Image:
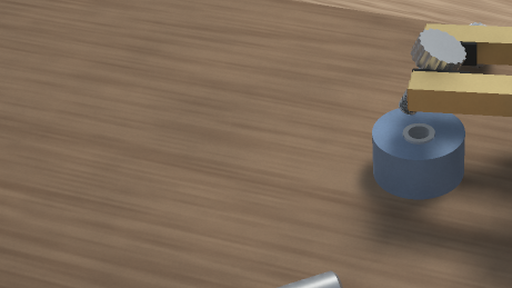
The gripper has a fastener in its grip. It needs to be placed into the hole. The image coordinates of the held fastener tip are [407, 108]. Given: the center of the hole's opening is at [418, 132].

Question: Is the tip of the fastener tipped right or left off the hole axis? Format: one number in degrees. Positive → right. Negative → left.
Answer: -24

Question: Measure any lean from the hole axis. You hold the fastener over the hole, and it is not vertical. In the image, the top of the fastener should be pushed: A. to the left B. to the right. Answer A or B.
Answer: A

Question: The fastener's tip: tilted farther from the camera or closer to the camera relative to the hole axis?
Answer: Farther

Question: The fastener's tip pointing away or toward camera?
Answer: away
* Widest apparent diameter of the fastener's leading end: 20 px
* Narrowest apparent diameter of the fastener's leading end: 12 px
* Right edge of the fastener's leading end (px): [416, 111]
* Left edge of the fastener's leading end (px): [398, 105]
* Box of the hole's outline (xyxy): [408, 126, 429, 138]
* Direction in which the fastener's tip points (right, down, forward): [-0.36, 0.67, 0.65]
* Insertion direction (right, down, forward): [0.05, 0.79, 0.62]
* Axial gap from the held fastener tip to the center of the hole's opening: 11 mm
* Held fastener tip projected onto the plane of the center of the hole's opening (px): [407, 132]
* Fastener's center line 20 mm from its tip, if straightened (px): [406, 64]
